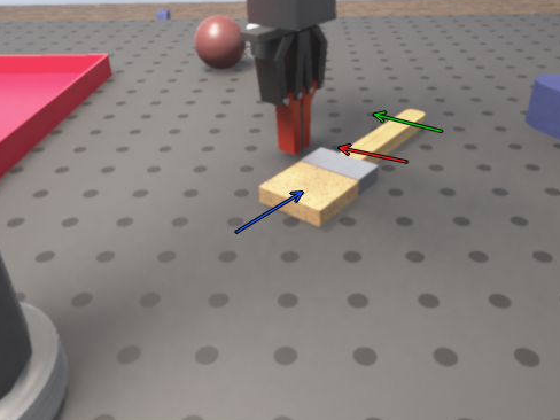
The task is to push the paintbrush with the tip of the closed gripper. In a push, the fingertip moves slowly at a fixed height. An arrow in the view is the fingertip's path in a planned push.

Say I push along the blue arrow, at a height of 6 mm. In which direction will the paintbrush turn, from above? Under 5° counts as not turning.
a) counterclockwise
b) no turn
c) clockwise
b
